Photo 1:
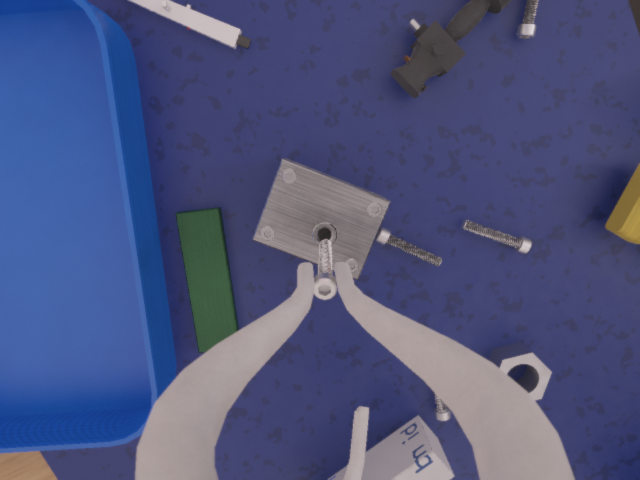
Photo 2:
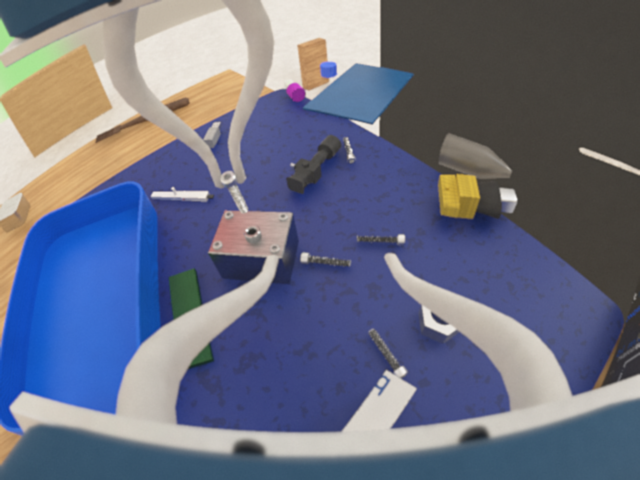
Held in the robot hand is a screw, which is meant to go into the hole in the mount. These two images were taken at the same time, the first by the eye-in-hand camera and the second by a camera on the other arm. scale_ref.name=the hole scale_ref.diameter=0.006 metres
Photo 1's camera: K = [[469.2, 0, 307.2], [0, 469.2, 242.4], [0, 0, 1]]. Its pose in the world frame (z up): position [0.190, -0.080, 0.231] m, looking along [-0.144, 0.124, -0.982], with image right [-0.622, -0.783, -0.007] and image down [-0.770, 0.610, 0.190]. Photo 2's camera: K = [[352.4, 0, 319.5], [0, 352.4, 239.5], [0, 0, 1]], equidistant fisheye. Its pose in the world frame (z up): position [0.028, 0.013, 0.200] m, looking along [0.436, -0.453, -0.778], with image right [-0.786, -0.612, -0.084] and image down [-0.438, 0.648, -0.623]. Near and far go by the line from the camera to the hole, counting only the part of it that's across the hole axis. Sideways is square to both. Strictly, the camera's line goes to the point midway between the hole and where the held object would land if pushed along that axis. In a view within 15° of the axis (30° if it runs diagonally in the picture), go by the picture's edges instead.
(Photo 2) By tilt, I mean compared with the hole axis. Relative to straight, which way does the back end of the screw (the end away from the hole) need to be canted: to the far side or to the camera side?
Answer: Far side
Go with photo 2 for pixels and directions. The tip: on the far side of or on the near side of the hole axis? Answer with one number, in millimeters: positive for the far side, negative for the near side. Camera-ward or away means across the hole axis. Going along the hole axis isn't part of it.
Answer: -0.4
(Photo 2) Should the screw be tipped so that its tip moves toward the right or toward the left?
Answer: Its tip should move toward the left.
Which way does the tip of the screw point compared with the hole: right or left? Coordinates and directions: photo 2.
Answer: Right
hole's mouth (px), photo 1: (324, 235)
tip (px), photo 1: (326, 245)
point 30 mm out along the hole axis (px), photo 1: (326, 249)
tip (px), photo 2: (244, 209)
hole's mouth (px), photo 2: (251, 230)
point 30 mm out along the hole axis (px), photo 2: (239, 197)
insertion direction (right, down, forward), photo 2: [0.08, 0.62, 0.78]
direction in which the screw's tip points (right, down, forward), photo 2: [0.07, 0.42, 0.90]
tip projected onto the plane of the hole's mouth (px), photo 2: (251, 231)
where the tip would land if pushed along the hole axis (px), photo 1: (324, 235)
